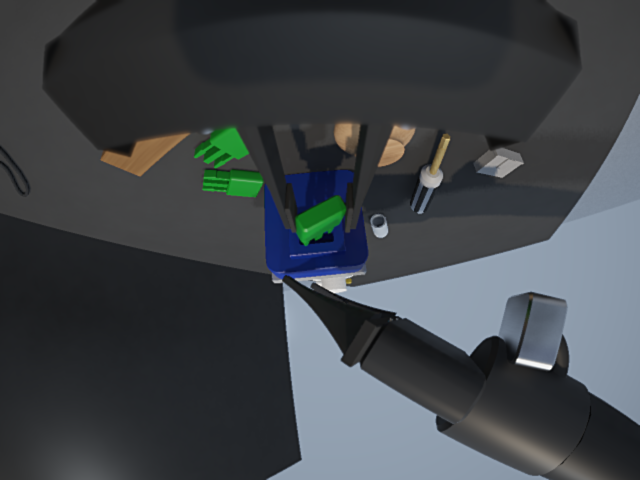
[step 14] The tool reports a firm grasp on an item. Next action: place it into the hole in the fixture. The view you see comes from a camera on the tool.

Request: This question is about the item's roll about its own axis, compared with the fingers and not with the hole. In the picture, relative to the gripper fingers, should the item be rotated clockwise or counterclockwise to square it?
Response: It should be rotated clockwise.
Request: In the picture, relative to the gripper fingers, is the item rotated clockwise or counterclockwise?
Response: It's rotated counterclockwise.
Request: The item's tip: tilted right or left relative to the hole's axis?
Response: left
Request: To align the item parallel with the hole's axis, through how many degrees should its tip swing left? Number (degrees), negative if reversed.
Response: -6
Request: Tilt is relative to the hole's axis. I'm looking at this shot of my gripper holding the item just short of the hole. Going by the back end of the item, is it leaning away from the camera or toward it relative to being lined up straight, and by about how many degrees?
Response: Toward the camera, 6°
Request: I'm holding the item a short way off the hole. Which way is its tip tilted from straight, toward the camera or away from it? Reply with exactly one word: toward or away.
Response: away
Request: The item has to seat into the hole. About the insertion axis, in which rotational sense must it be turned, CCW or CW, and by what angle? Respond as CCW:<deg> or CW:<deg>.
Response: CW:25
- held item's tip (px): (315, 234)
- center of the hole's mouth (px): (316, 237)
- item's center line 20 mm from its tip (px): (318, 224)
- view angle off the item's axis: 15°
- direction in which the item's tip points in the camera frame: [-0.12, 0.22, 0.97]
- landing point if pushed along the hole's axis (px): (316, 237)
